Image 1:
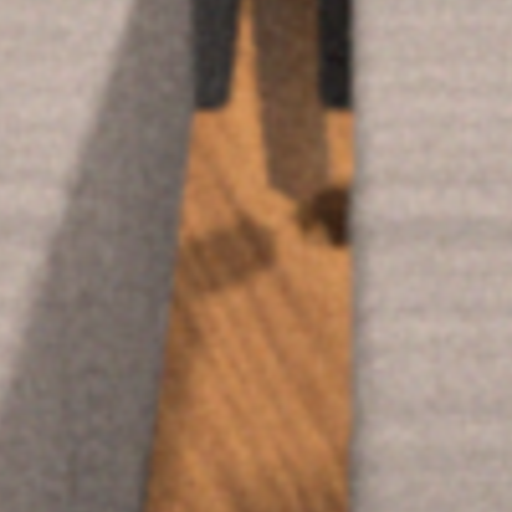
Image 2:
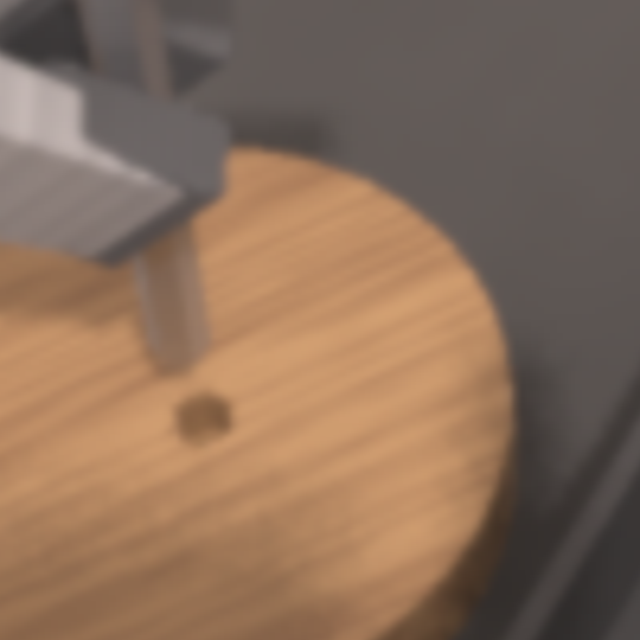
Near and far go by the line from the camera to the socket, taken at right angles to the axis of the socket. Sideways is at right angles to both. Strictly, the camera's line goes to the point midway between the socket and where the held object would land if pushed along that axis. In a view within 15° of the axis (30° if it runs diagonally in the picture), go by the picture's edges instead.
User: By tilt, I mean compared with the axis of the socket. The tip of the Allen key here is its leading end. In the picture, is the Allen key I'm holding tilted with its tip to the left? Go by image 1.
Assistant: Yes
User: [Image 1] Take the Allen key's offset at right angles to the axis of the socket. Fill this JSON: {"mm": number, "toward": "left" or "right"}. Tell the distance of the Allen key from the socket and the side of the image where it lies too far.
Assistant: {"mm": 0.8, "toward": "left"}
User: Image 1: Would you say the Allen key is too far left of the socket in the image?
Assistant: Yes
